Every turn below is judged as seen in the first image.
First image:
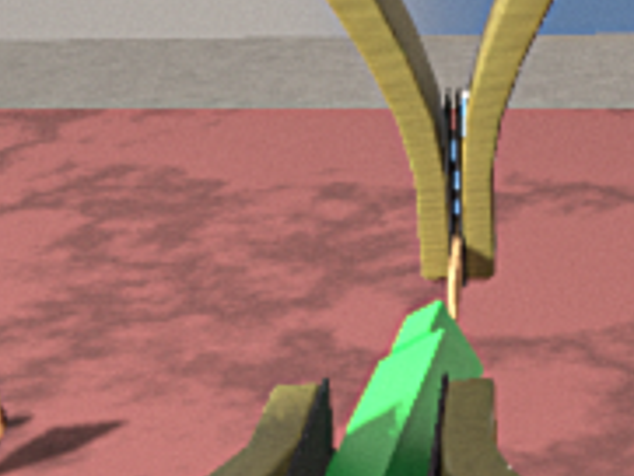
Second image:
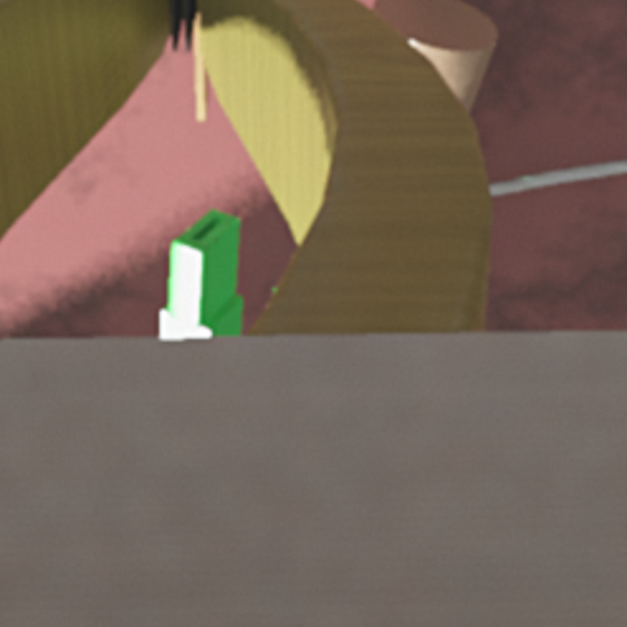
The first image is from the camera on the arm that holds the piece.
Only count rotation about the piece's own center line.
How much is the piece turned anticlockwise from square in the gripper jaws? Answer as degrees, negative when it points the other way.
28.1
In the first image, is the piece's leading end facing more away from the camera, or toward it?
Away
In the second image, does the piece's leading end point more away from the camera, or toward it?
Toward
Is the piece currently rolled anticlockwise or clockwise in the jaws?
Anticlockwise
